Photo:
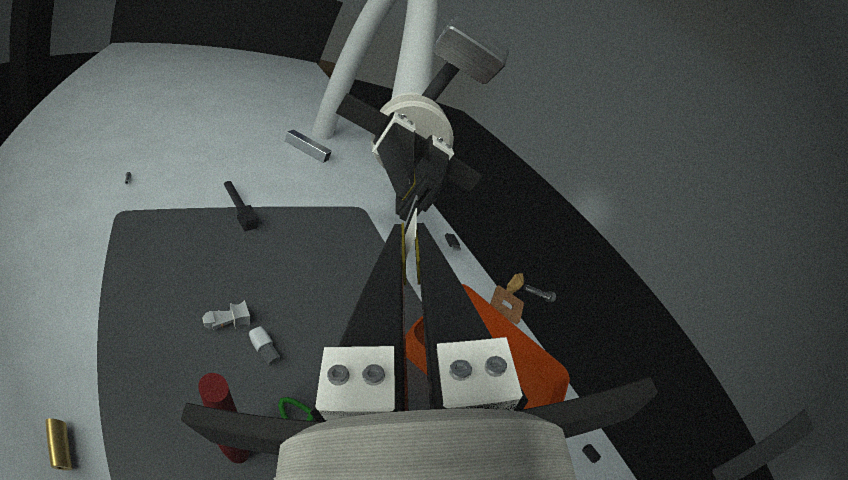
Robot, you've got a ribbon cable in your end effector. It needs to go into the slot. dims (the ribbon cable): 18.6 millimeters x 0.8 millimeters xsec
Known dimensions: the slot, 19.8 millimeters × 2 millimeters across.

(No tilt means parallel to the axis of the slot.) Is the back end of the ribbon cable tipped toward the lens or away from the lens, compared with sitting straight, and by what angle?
Away from the lens, 5°
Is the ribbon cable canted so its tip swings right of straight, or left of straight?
Right
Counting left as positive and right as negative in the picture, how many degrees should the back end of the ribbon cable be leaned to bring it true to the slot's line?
-4°
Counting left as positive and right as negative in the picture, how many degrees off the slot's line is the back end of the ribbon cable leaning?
4°
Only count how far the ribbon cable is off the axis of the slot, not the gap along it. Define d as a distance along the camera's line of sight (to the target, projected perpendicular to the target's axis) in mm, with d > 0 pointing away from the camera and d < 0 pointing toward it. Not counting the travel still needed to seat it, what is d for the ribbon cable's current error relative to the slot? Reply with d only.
-3.8
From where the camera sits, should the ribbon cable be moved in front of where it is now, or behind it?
behind
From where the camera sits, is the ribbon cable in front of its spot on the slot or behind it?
in front
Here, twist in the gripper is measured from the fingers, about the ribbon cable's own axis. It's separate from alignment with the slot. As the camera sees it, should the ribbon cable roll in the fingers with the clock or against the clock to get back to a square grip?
against the clock
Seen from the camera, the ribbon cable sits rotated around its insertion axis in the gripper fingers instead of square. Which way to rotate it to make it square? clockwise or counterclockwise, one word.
counterclockwise
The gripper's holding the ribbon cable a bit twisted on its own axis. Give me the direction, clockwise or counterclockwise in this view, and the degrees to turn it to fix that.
Counterclockwise, 19°
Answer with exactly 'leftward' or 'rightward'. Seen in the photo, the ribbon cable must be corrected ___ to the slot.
rightward
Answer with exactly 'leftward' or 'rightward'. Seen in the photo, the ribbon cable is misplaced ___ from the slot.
leftward
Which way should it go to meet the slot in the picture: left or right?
Right
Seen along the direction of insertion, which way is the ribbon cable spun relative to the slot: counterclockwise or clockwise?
It's spun counterclockwise.
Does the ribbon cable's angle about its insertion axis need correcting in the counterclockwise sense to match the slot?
No.
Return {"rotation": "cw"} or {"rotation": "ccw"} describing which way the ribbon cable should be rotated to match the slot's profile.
{"rotation": "cw"}
